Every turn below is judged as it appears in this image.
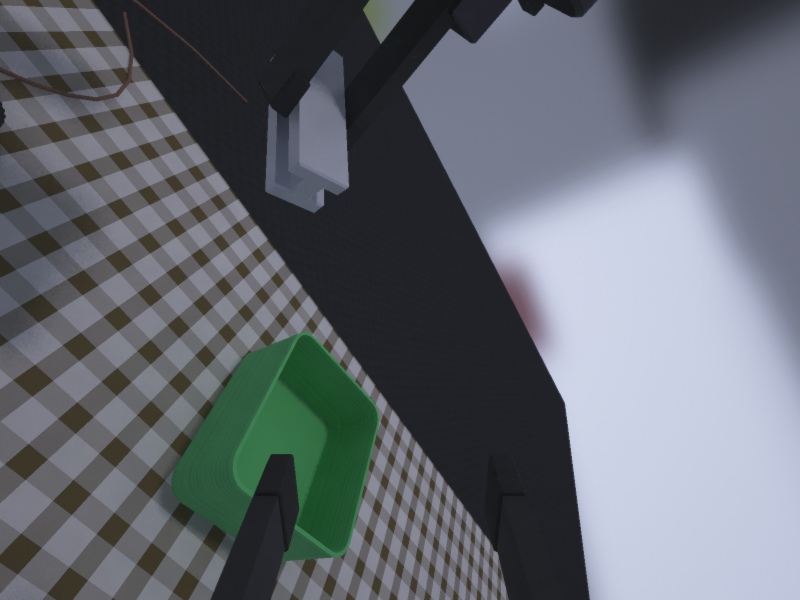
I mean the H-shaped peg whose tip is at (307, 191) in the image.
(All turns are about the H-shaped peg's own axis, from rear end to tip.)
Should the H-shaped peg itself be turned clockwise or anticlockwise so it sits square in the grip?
Clockwise
